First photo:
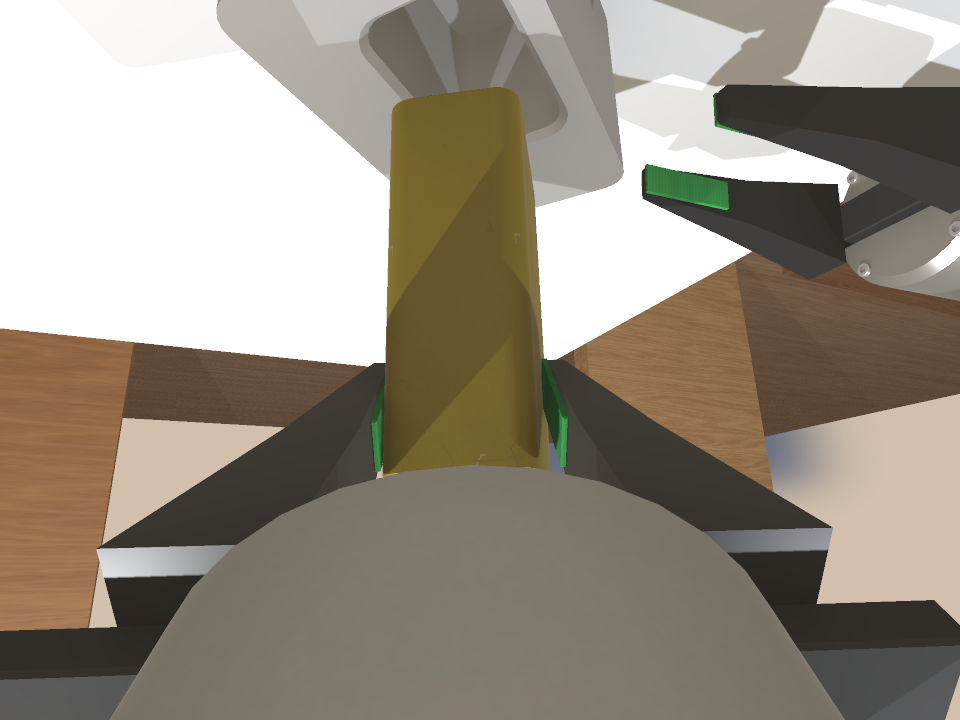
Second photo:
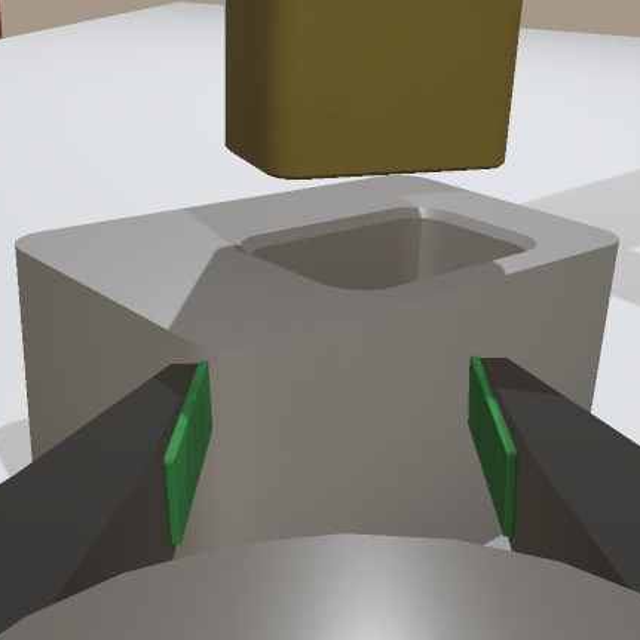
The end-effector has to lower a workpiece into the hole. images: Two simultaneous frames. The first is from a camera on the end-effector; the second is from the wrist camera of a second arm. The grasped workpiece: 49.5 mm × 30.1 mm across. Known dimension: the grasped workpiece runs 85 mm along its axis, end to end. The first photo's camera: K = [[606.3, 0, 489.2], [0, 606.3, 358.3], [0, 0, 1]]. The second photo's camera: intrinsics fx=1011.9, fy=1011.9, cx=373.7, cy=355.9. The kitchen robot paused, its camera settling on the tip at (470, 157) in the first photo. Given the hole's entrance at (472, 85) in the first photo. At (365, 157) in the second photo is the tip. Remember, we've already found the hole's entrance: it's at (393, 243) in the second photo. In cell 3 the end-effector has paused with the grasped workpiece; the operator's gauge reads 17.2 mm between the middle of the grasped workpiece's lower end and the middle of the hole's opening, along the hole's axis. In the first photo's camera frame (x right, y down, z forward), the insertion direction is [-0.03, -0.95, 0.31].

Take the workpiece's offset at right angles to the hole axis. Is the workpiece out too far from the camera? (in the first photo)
Yes
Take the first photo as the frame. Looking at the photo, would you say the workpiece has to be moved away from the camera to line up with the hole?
No
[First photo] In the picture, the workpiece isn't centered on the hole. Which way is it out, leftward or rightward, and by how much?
Leftward, 0.8 mm
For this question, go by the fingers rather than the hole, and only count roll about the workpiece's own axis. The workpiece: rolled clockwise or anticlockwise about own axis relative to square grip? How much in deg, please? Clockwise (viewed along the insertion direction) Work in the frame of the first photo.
10 degrees anticlockwise
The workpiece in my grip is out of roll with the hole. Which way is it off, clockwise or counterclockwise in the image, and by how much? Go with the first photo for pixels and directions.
Clockwise, by 17°.
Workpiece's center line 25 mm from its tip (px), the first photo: (472, 243)
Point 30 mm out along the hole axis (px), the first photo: (474, 184)
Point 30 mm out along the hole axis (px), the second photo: (404, 91)
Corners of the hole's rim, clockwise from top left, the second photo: (235, 242), (422, 205), (541, 243), (354, 292)
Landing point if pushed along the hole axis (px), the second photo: (360, 242)
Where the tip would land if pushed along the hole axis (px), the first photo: (469, 103)
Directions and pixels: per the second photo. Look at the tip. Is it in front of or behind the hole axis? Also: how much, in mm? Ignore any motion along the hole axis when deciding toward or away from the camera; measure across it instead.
1.4 mm in front
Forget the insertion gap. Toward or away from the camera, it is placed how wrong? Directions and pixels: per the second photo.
Too much toward the camera
